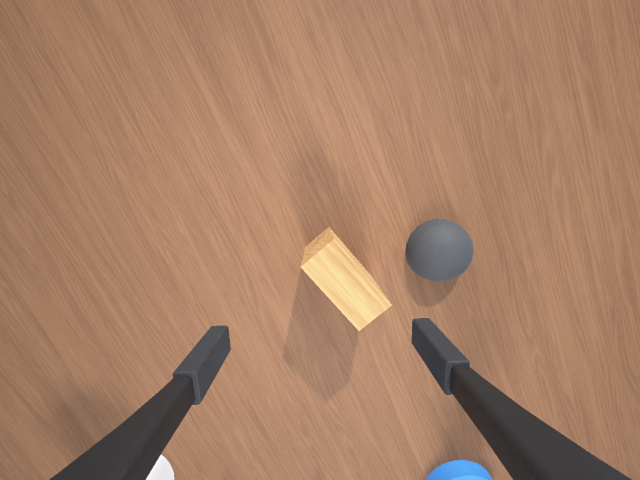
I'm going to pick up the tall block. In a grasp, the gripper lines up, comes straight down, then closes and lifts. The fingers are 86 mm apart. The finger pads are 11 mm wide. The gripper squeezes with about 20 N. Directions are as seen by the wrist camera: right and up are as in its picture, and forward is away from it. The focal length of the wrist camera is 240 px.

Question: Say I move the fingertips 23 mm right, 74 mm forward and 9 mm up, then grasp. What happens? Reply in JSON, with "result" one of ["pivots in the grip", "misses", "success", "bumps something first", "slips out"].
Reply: {"result": "success"}

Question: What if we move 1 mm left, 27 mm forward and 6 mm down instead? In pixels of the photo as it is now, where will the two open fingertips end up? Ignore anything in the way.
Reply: (244, 330) and (391, 324)

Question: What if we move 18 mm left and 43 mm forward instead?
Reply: (226, 310) and (358, 306)

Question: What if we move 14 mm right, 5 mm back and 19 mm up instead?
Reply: (256, 300) and (447, 293)

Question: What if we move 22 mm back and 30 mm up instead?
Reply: (208, 283) and (432, 275)
